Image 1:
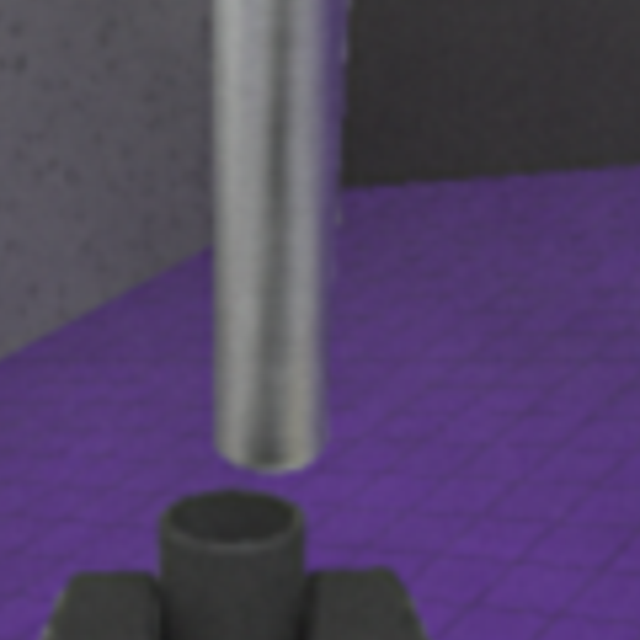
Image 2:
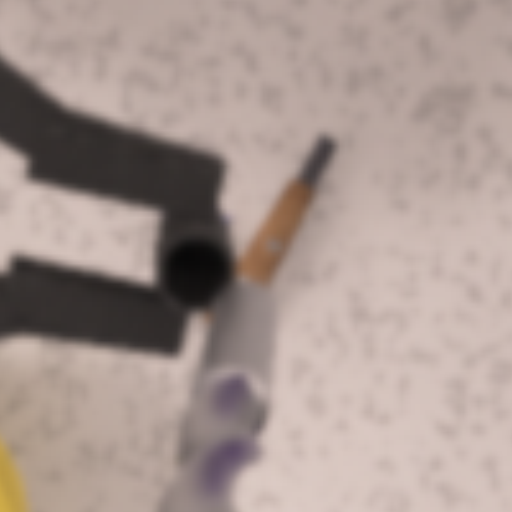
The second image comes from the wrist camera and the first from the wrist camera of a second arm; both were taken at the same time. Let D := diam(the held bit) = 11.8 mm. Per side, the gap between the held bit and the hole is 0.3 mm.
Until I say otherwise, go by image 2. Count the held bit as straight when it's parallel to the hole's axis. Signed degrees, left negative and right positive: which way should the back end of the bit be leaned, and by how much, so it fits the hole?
+5°
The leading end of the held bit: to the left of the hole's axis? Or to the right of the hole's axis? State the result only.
right
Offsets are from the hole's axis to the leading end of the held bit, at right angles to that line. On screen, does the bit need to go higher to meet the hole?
Yes
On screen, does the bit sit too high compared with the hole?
No
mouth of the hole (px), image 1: [232, 516]
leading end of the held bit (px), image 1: [269, 450]
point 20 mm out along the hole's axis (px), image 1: [229, 318]
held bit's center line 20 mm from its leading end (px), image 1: [274, 263]
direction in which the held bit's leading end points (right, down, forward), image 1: [-0.01, 0.83, 0.55]
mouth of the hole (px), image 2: [195, 273]
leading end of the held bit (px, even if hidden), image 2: [246, 312]
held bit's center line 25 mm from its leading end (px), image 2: [239, 350]
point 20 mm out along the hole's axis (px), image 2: [197, 300]
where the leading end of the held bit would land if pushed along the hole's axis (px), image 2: [245, 308]
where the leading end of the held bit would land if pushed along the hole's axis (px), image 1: [269, 476]
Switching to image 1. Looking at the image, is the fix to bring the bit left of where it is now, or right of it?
The fix is to bring it left.
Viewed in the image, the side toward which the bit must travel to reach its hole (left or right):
Left
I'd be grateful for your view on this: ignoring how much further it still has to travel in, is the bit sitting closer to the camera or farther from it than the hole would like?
farther
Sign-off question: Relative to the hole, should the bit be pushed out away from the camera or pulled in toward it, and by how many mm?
In toward the camera, 10.1 mm
